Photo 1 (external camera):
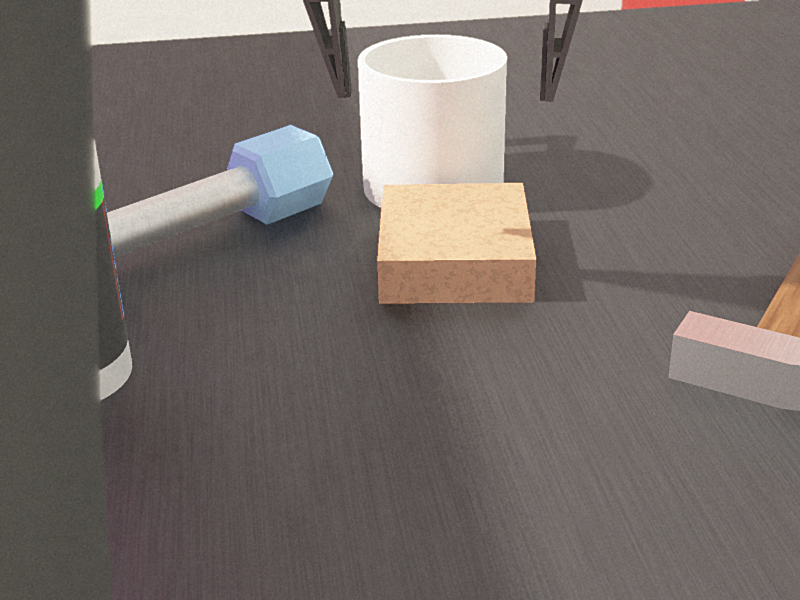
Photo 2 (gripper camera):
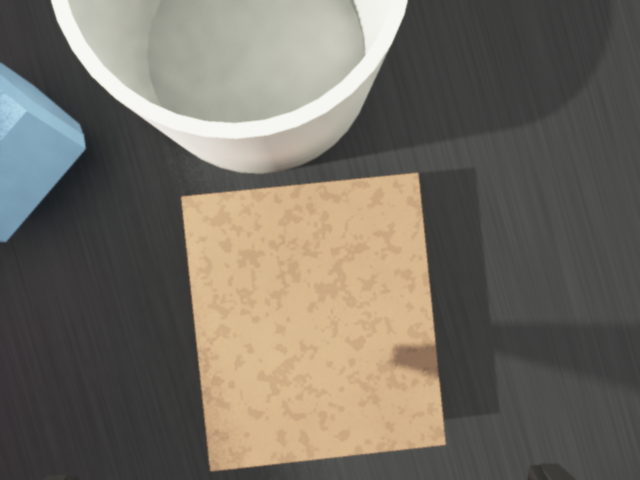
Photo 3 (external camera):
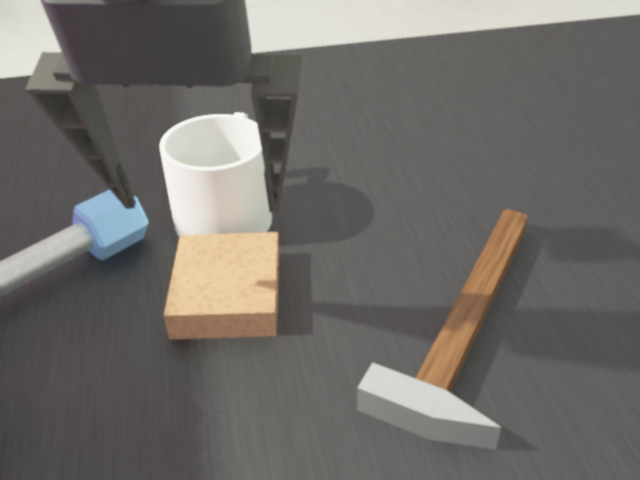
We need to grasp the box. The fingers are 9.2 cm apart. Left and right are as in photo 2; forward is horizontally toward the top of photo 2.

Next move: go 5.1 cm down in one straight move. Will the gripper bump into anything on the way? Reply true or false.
false
